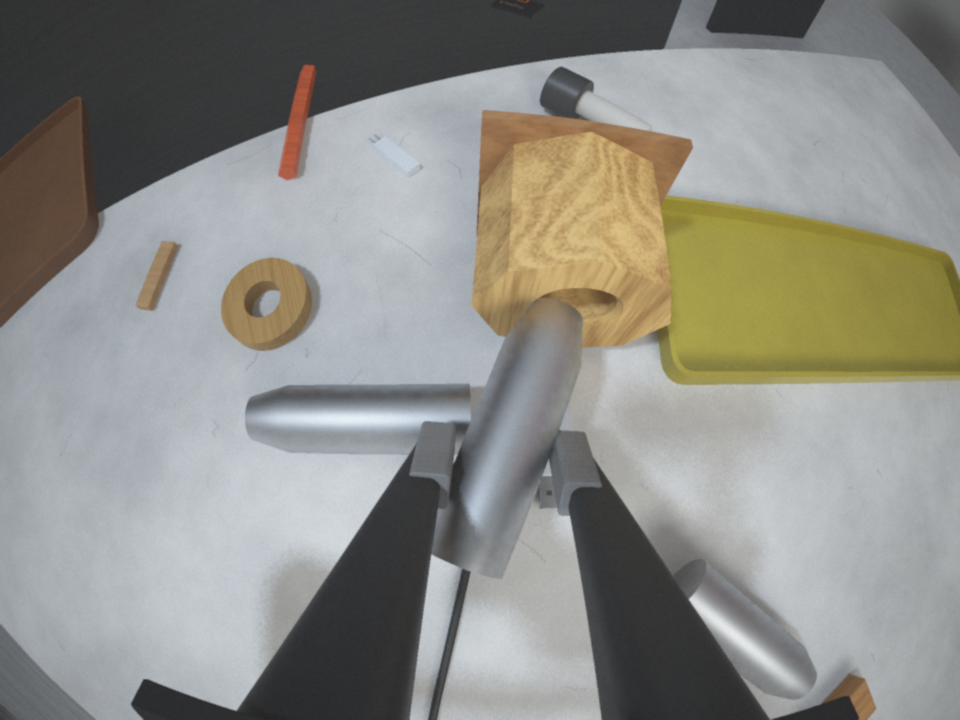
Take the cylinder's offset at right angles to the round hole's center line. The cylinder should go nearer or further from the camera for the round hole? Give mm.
Further, 3.4 mm.
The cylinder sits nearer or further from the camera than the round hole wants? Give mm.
Nearer, 3.4 mm.
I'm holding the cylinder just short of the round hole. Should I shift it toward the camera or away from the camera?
I should shift it away from the camera.
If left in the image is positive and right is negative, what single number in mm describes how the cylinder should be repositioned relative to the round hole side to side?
-6.7 mm
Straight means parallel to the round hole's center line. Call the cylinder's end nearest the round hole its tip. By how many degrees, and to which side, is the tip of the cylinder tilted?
18° to the right
